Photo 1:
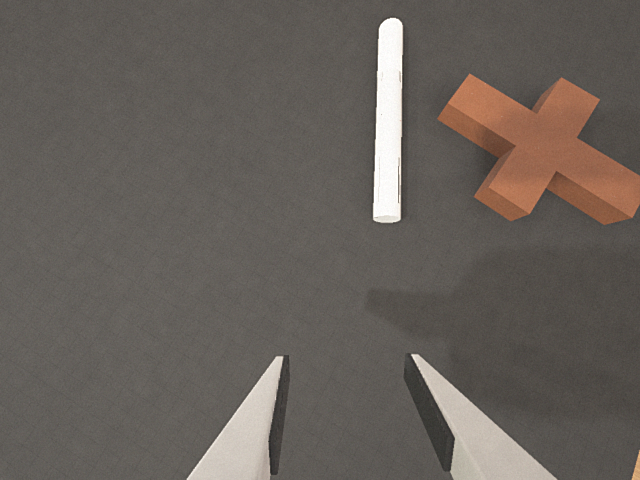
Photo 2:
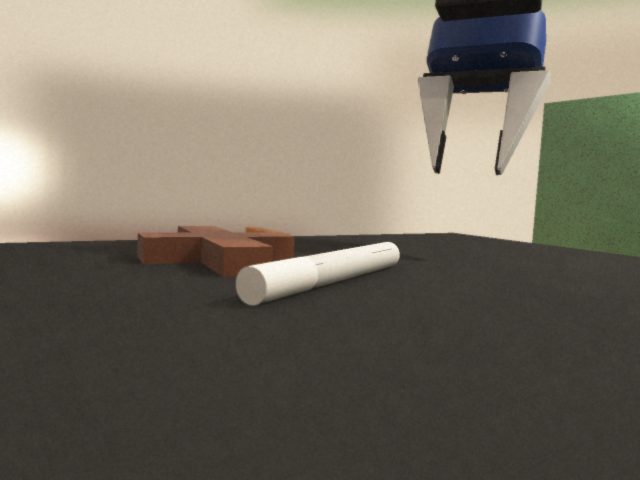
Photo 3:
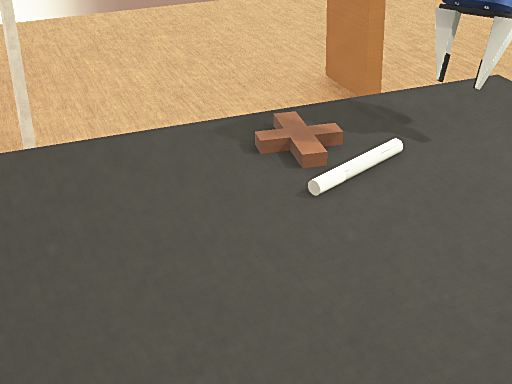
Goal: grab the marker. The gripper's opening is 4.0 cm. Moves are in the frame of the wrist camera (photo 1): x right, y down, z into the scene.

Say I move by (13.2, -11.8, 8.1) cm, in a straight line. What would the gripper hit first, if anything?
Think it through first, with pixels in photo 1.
Path of the gripper's tip: (346, 366) to (538, 125)
Height above the table: 6.5 cm to 1.0 cm
After 16.8 cm, a finger hits the cross-shaped block at (556, 152).
Answer: The cross-shaped block

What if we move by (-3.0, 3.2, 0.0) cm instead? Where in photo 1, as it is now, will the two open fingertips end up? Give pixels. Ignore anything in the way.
(203, 457) and (318, 455)

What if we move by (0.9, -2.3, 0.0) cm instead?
(315, 299) and (429, 298)
